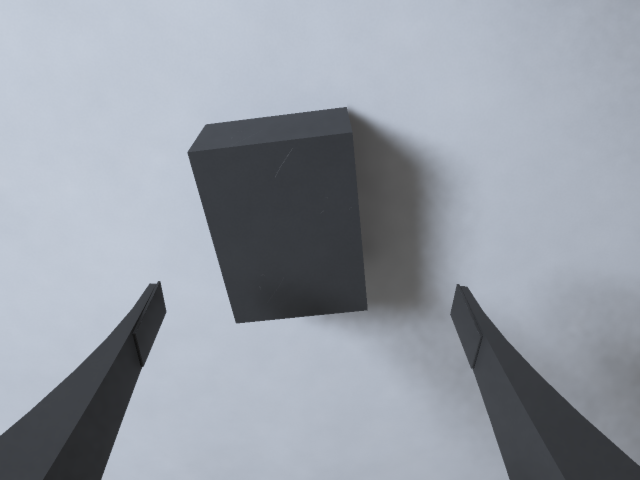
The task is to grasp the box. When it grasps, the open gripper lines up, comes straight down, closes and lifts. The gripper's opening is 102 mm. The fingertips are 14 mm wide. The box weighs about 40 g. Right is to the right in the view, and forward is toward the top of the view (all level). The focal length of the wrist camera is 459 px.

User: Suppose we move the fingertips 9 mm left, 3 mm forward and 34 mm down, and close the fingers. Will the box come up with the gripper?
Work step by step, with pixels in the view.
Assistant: Open fingertips: (162, 238) and (411, 241)
Their height above the table: 29 mm
Way in: clear.
The fingers overlap it by 4 mm from their tips.
Width at the pads: 61 mm
Once gripped, the pads press on it about 10° from head-on.
Weight: about 40 g
Center of mass: (288, 219), 3 mm horizontally from the middle of where it's gripped
The pads can hold that.
Answer: Yes.
